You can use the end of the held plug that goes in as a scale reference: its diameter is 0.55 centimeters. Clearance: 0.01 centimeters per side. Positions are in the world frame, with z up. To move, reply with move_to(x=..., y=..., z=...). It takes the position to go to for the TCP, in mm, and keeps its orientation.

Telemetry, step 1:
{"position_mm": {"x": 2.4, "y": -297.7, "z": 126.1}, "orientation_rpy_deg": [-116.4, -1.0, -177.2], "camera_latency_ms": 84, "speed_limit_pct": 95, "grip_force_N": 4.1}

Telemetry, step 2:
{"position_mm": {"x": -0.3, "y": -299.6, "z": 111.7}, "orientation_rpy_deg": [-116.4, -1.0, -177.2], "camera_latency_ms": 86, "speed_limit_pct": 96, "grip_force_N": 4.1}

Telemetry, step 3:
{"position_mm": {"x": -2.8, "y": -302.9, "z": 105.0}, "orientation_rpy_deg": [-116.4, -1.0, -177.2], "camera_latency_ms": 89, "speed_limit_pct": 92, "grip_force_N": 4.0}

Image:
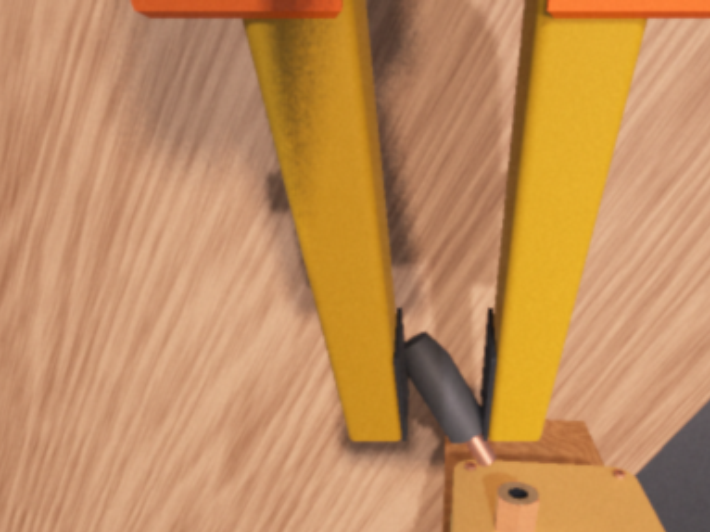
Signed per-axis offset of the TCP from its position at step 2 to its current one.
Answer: {"x": -2.5, "y": -3.3, "z": -6.7}
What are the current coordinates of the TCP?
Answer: {"x": -2.8, "y": -302.9, "z": 105.0}
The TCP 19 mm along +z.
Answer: move_to(x=-2.8, y=-302.9, z=124.0)
